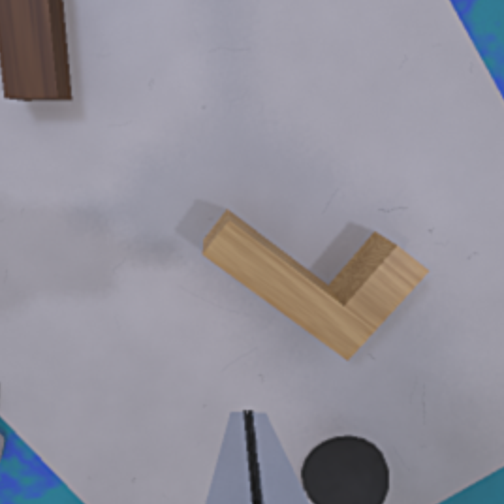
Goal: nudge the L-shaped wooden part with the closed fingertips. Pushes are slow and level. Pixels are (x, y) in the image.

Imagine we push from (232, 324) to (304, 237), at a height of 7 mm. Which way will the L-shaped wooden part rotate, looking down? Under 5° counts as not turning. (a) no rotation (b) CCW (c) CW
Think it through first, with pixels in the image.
In the image, it goes mostly up.
The center of mass is at (312, 281). Projected to the push's height, it's at (308, 276).
The push's line passes left of the center of mass.
Pushing up, left of the center of mass, turns it clockwise.
Answer: c
